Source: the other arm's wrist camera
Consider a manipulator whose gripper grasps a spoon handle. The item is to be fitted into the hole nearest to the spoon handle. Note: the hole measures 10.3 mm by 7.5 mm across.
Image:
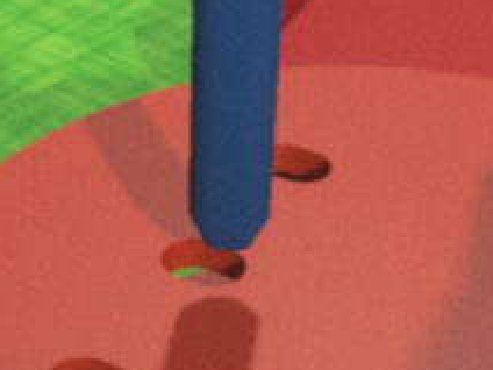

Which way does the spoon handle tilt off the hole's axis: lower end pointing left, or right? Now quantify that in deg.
Left, 1°
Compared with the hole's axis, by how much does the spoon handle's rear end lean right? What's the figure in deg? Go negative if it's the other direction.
1
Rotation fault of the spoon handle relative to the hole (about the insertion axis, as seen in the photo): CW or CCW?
CCW
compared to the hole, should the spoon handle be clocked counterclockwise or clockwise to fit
clockwise
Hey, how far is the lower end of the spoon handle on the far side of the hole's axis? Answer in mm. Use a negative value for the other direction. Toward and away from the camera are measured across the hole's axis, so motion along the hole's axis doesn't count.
-4.2
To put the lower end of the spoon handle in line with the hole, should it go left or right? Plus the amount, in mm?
Left, 2.7 mm
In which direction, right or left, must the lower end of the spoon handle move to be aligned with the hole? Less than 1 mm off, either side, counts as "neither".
Left
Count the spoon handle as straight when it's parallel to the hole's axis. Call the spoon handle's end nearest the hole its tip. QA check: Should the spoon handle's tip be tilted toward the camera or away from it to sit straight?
The tip should be tilted 2° away from the camera.
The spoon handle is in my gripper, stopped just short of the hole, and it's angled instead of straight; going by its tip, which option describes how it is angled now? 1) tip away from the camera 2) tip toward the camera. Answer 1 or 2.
2
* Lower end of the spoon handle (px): (228, 240)
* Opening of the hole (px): (203, 262)
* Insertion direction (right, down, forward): [-0.03, 0.83, 0.56]
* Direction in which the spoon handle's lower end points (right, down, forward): [-0.05, 0.85, 0.53]
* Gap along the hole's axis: 6.5 mm
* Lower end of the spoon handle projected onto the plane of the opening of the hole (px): (227, 285)
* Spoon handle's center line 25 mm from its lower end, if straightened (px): (231, 44)
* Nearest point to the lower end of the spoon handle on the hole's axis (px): (203, 217)
